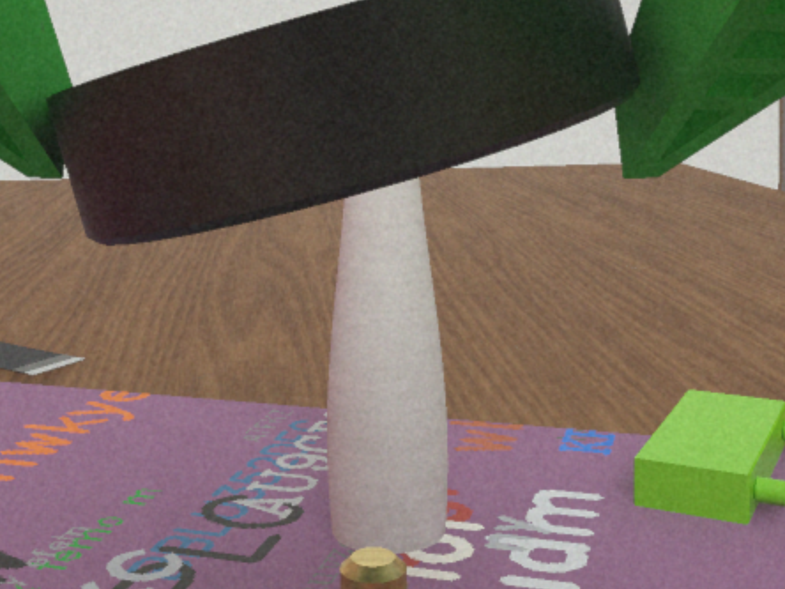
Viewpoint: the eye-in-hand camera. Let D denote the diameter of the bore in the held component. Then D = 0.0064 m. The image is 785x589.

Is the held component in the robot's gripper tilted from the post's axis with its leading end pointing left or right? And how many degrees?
right, 14 deg

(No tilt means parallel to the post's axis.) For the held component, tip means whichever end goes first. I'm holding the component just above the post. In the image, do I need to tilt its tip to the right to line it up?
No

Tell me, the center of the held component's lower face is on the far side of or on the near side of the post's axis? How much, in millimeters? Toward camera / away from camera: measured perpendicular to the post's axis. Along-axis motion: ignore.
far side, 4 mm

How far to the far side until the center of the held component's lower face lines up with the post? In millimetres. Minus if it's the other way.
-4

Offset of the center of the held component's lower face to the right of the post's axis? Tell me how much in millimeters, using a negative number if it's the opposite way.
0

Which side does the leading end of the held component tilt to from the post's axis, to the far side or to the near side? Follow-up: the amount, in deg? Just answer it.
near side, 1 deg

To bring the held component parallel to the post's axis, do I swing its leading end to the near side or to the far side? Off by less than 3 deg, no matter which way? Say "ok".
ok
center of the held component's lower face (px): (363, 161)
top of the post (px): (373, 556)
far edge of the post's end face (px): (372, 547)
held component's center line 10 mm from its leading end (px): (333, 55)
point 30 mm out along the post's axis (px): (366, 224)
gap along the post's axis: 35 mm
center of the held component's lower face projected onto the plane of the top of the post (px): (370, 538)
